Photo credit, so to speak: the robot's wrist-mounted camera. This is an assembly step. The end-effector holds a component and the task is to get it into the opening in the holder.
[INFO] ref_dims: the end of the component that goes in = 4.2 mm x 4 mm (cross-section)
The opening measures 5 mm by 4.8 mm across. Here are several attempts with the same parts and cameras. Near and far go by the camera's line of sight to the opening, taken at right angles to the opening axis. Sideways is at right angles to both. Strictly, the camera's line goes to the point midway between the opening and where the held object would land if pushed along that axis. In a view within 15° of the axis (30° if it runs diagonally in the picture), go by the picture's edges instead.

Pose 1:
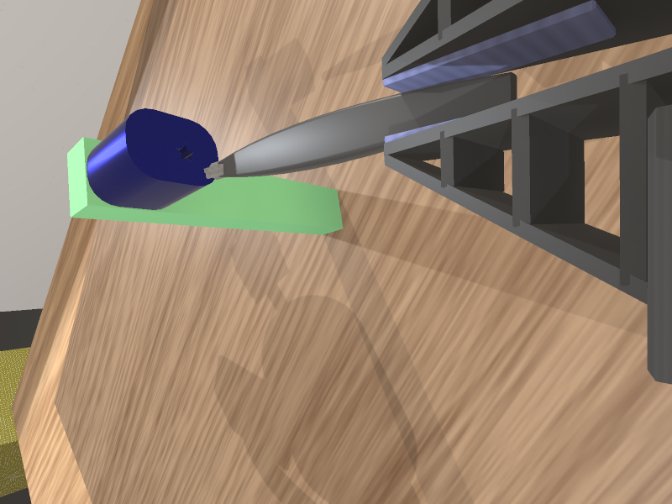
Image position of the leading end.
(207, 173)

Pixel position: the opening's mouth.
(186, 152)

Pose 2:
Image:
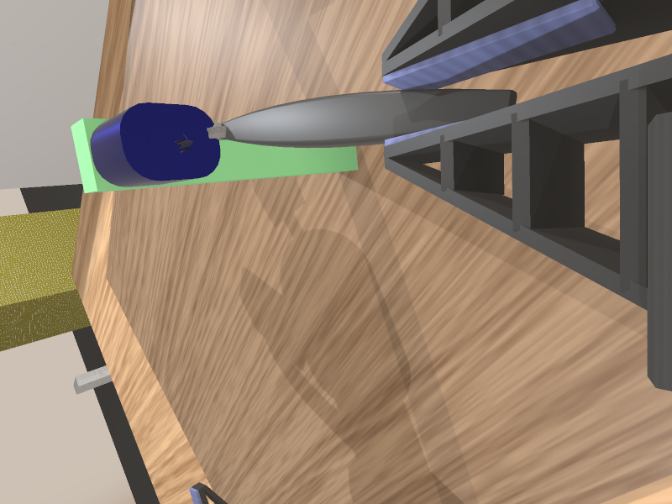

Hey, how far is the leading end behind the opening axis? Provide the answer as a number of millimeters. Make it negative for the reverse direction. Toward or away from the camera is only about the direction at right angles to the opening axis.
3.6

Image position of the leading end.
(210, 132)

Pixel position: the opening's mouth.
(185, 144)

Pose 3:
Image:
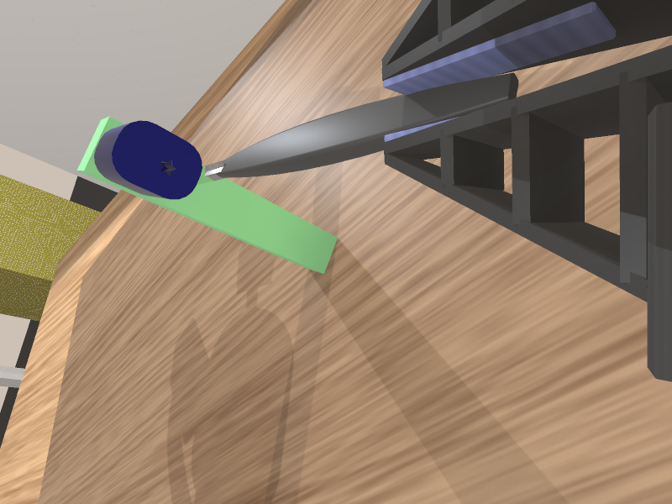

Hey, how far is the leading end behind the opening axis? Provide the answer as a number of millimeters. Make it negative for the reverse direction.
0.2

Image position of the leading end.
(207, 173)

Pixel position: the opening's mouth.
(168, 167)

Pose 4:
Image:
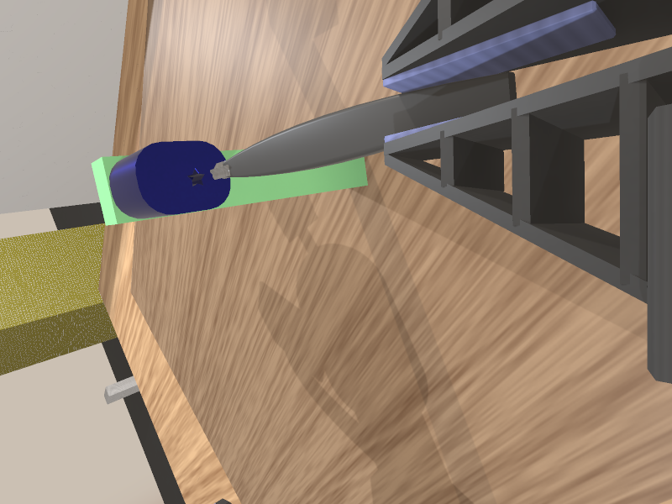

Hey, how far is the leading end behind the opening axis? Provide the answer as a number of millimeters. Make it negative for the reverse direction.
0.0

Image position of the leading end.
(213, 173)

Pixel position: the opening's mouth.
(196, 178)

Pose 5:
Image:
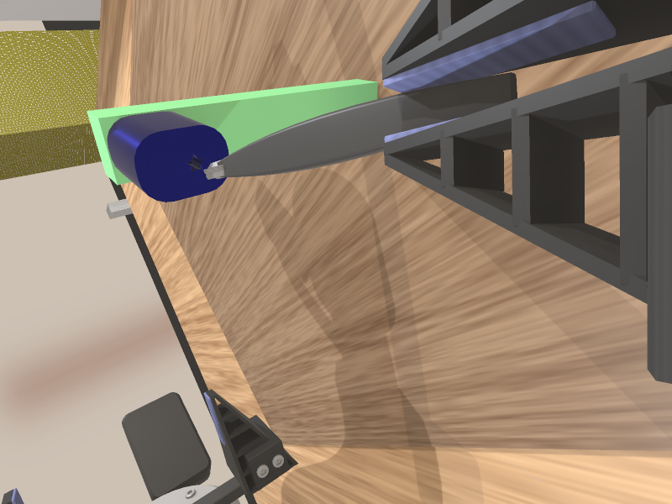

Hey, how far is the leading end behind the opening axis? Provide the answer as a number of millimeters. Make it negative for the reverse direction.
-1.6

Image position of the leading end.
(207, 173)

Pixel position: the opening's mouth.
(195, 163)

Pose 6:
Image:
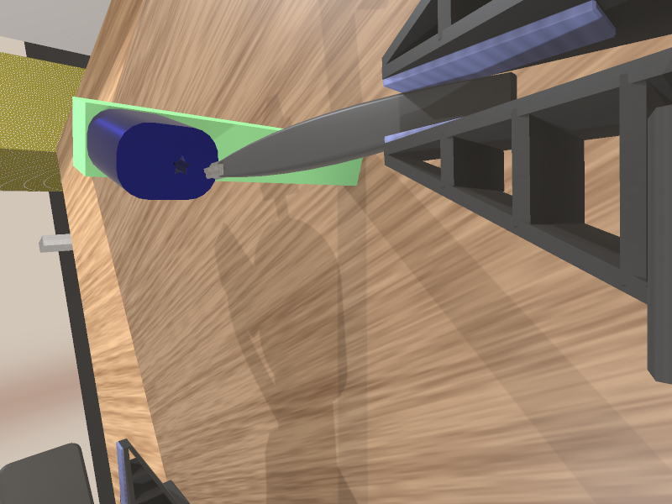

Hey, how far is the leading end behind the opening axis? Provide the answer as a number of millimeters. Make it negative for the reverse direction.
3.3

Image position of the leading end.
(207, 173)

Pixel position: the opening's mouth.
(181, 166)
